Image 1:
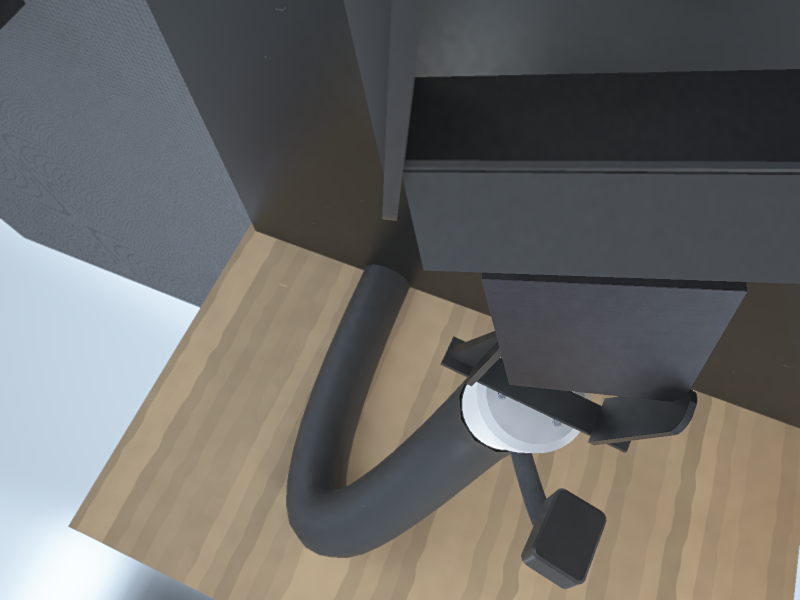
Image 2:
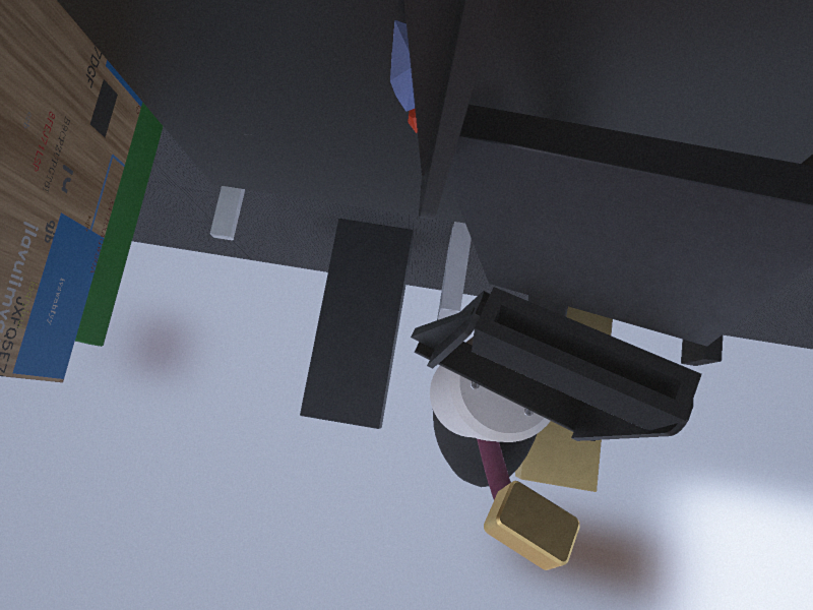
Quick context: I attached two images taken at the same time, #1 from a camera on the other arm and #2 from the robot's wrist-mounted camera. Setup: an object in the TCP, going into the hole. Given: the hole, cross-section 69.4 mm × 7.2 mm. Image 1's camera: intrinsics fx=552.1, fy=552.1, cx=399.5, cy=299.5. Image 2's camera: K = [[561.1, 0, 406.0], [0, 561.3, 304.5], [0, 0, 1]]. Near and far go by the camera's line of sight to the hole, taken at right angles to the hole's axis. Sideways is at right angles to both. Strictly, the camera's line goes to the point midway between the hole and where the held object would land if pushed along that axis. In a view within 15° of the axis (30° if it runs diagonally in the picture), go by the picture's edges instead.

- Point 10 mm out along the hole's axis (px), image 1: (597, 258)
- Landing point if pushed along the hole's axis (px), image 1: (635, 216)
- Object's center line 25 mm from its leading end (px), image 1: (600, 314)
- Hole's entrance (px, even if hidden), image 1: (606, 239)
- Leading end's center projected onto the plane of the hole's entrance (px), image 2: (574, 329)
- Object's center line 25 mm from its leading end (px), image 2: (599, 280)
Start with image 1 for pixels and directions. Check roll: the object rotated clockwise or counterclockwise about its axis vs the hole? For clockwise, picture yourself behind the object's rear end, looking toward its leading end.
Counterclockwise
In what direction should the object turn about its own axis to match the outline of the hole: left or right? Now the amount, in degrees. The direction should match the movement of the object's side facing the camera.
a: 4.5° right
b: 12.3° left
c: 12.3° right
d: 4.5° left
a
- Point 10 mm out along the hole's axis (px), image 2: (591, 344)
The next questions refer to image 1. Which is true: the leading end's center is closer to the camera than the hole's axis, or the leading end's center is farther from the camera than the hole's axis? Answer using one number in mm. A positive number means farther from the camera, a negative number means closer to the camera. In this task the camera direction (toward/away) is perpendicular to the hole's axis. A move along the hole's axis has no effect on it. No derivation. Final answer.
+7.9
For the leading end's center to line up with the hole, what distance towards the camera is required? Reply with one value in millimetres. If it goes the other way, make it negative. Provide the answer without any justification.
+7.9
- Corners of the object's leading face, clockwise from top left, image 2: (495, 266), (712, 326), (707, 346), (488, 283)
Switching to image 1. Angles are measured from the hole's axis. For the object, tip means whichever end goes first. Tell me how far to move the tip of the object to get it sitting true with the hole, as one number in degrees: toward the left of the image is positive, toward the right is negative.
-9.7°
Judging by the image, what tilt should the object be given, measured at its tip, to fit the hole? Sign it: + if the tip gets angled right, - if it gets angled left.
9.7°
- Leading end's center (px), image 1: (605, 274)
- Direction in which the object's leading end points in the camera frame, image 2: [0.25, 0.26, 0.93]
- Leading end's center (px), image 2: (594, 303)
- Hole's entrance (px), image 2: (584, 350)
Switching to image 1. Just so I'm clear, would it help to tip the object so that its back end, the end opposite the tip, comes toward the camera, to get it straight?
No
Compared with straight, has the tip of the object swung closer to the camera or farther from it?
farther
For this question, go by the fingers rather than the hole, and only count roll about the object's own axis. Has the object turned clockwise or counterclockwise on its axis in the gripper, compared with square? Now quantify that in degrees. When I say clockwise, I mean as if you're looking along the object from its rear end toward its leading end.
15.2° clockwise
